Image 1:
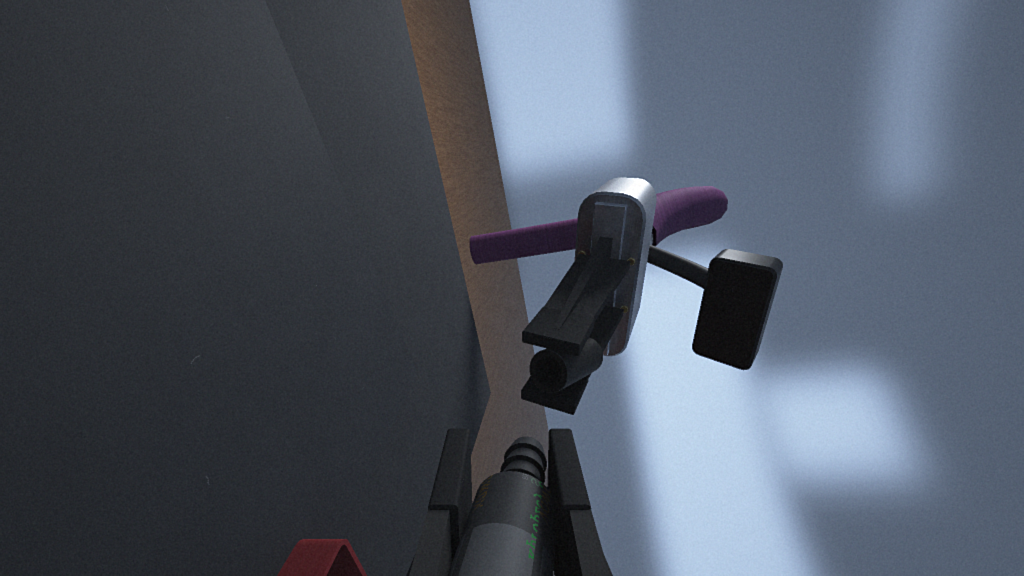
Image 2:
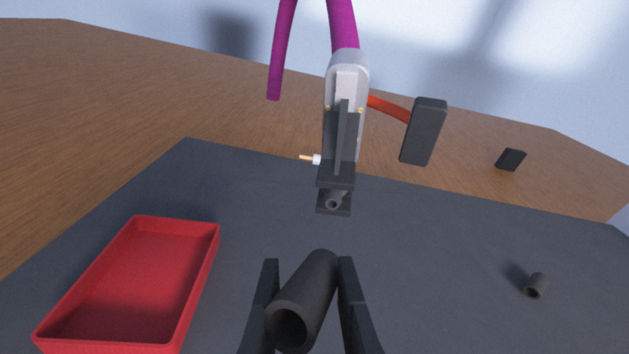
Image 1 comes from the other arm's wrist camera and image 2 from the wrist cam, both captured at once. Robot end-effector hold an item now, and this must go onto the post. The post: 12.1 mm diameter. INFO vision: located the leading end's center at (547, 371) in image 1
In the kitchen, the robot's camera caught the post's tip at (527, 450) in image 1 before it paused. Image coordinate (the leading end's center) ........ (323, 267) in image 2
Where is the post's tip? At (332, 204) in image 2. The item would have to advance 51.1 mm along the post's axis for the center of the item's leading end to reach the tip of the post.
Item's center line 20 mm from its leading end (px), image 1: (568, 362)
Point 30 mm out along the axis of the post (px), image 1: (538, 397)
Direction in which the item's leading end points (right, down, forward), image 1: [-0.54, 0.01, -0.84]
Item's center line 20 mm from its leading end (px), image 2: (310, 290)
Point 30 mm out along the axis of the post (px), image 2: (328, 237)
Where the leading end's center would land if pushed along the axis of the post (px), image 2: (332, 202)
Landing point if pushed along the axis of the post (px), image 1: (532, 451)
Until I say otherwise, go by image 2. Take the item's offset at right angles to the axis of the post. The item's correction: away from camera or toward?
Away from the camera.
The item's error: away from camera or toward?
Toward the camera.
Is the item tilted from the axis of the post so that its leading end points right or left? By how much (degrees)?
12 deg right
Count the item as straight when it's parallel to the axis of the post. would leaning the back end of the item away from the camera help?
yes
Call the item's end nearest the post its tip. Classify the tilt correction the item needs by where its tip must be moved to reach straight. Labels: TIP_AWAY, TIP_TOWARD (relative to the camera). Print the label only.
TIP_TOWARD
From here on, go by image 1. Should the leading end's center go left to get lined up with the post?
Yes
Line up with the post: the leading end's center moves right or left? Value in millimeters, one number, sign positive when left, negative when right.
1.6
